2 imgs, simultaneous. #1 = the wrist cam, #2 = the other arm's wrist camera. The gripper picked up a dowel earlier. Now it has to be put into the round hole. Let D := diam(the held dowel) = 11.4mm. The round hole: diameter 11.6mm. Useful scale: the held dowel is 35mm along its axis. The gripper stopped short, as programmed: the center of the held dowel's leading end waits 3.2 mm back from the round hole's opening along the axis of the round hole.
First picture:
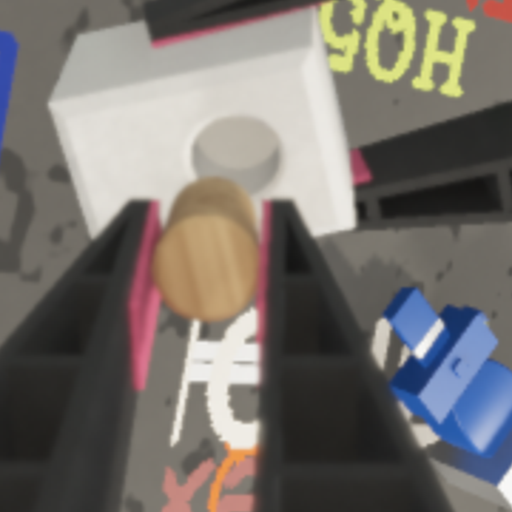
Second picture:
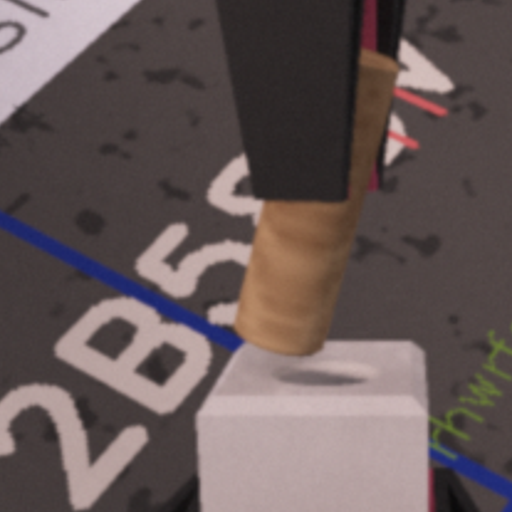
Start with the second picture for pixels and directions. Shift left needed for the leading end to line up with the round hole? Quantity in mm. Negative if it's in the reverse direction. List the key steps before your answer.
Leading end at [277, 340], round hole at [326, 373]
Gap along the axis ≈ 3.2 mm
Pushed straight in, it lands at [278, 365]
Its miss has a component of 47.5 px left
Scale that way ≈ 8.24 px/mm
Offset = 47.5 / 8.24 = 5.8 mm
=> -5.8

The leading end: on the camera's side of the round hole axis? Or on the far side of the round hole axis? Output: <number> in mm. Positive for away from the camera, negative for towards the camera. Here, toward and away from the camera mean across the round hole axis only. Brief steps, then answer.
The second picture: leading end at [277, 340], round hole at [326, 373]
The first picture: leading end at [212, 219], round hole at [234, 160]
Let g be the gap along the axis, d the offset away from the second picture's camera, and s the offset to the right in the second picture
s ≈ -5.8 mm
In the second picture it looks 4.1 mm out along the axis: 0.98 g + 0.22 d = 4.1
In the first picture it looks -2.0 mm across the axis (right is positive): -0.91 d - 0.4 s = -2.0
Solving: g = 3.1 mm, d = 4.7 mm
=> 4.7

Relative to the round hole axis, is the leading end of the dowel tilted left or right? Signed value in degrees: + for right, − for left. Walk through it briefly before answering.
Leading end at [277, 340]
10 mm back along its center line: [297, 262]
If it were straight, that would be at [275, 257]
The difference has a component of 22.4 px right
At about 8.38 px/mm, that's 22.4 / 8.38 = 2.7 mm
Its tail end leans asin(2.7 / 10) = 16° that way, so its leading end points left
=> -16

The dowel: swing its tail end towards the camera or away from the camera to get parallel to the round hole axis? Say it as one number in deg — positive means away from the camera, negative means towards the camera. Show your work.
If it were straight, the dowel would be seen about 79° from end-on
It's seen about 72° from end-on
Its tail end leans 79 - 72 = 7° towards the camera, so its leading end points away from the camera
=> 7
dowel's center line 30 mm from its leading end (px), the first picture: [207, 261]
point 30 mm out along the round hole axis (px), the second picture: [321, 113]
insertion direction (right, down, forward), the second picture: [0.00, 0.95, 0.31]
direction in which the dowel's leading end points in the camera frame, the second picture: [-0.28, 0.88, 0.39]
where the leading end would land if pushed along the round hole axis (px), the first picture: [214, 208]
